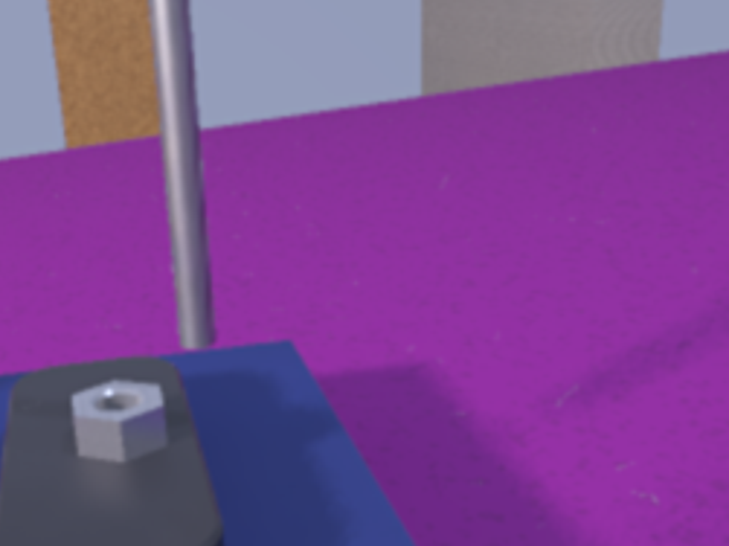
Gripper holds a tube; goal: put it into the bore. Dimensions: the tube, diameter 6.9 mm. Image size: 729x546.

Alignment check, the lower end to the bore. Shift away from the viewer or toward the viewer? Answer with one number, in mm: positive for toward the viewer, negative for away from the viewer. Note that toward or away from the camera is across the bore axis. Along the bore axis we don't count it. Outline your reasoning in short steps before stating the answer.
Lower end at [198, 342], bore at [116, 400]
Gap along the axis ≈ 8.4 mm
Pushed straight in, it lands at [201, 382]
Its miss has a component of 8.7 px away from the viewer
Scale that way ≈ 2.05 px/mm
Offset = 8.7 / 2.05 = 4.2 mm
So: +4.2

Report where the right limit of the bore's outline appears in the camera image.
[140, 397]

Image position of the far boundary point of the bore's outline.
[116, 390]

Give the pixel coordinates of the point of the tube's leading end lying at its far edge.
[197, 336]

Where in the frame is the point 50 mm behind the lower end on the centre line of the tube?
[175, 73]

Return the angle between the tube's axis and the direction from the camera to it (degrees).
69°

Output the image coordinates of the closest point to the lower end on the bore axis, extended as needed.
[112, 359]

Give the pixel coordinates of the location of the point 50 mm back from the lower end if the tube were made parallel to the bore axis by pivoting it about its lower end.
[175, 72]
